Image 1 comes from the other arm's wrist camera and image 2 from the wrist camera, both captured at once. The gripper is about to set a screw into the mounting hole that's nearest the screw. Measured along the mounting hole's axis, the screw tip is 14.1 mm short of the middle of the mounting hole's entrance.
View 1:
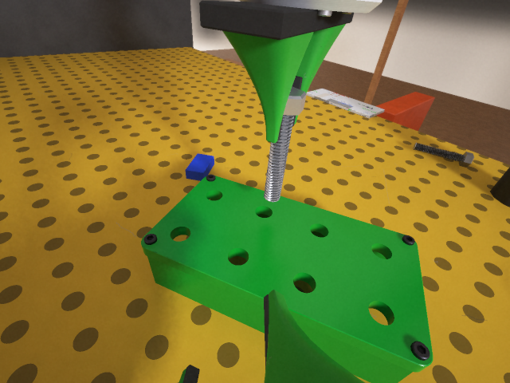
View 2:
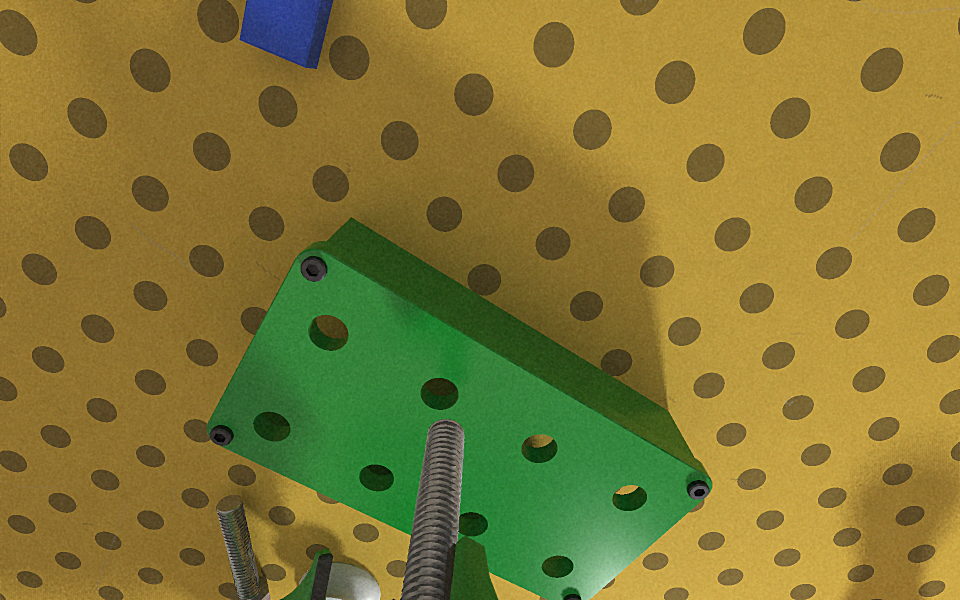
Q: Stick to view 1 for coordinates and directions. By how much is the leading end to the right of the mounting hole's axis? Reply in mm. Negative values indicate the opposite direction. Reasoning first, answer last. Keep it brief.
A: Leading end at (271, 197), mounting hole at (263, 211)
Gap along the axis ≈ 14.1 mm
Pushed straight in, it lands at (269, 214)
Its miss has a component of 5.7 px right
Scale that way ≈ 1.56 px/mm
Offset = 5.7 / 1.56 = 3.7 mm
Answer: 3.7
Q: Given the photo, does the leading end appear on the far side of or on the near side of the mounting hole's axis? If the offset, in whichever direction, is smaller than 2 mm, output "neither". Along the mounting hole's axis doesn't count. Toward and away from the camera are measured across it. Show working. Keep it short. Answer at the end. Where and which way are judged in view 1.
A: View 1: leading end at (271, 197), mounting hole at (263, 211)
View 2: leading end at (446, 432), mounting hole at (439, 394)
Let g be the gap along the axis, d the offset away from view 1's camera, and s the offset to the right in view 1
s ≈ 3.7 mm
In view 1 it looks 9.3 mm out along the axis: 0.73 g + 0.68 d - 0.01 s = 9.3
In view 2 it looks 9.8 mm out along the axis: 0.57 g - 0.81 d + 0.14 s = 9.8
Solving: g = 14.2 mm, d = -1.5 mm
Answer: neither
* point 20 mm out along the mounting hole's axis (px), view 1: (267, 187)
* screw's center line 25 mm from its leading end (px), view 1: (277, 161)
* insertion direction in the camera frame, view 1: [-0.08, 0.78, 0.62]
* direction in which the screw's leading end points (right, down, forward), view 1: [-0.08, 0.78, 0.62]
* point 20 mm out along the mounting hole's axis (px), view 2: (432, 439)
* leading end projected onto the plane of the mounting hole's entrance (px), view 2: (450, 401)
